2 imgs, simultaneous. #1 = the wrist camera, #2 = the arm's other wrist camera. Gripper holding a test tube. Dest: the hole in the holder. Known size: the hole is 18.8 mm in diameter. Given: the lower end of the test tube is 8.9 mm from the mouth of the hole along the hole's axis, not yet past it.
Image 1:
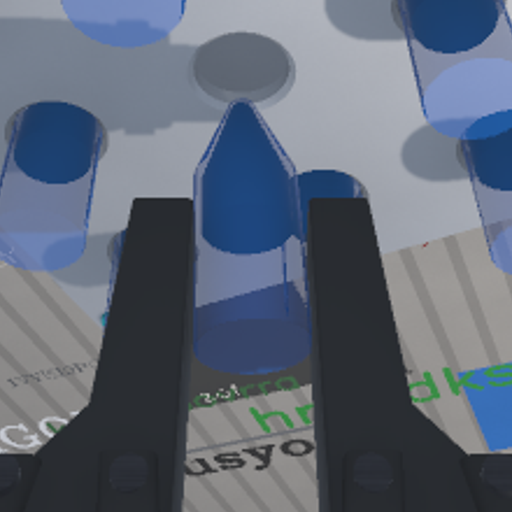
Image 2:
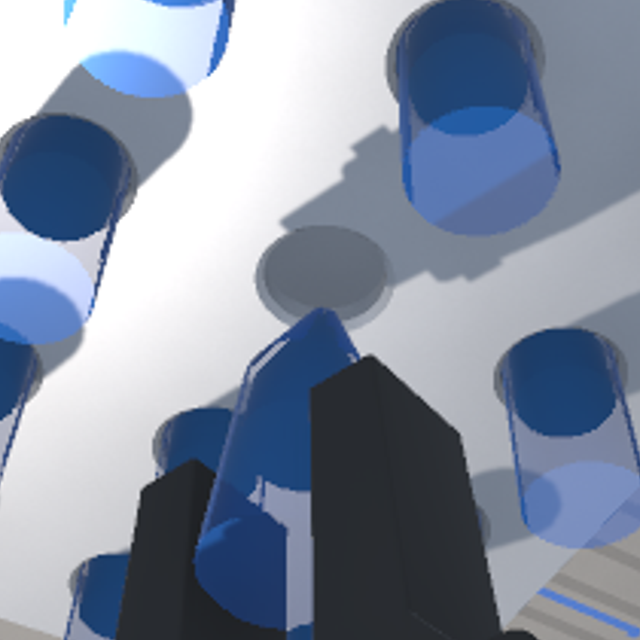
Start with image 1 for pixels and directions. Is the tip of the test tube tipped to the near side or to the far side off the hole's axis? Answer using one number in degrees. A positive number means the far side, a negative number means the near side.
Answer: -6
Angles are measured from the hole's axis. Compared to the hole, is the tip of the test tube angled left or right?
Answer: Left.
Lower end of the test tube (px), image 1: [241, 105]
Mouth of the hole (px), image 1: [241, 74]
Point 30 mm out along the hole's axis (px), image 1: [242, 192]
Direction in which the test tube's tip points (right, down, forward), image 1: [-0.05, -0.70, 0.71]
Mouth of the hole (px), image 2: [324, 281]
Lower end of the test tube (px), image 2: [323, 319]
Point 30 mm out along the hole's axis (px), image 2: [319, 425]
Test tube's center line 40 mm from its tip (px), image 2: [283, 525]
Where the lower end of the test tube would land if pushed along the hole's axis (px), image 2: [325, 281]
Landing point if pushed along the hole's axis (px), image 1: [241, 74]
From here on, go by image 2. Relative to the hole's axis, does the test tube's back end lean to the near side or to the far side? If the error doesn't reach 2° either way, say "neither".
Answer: Near side
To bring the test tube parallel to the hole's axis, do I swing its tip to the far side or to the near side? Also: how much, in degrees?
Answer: Near side, 4°
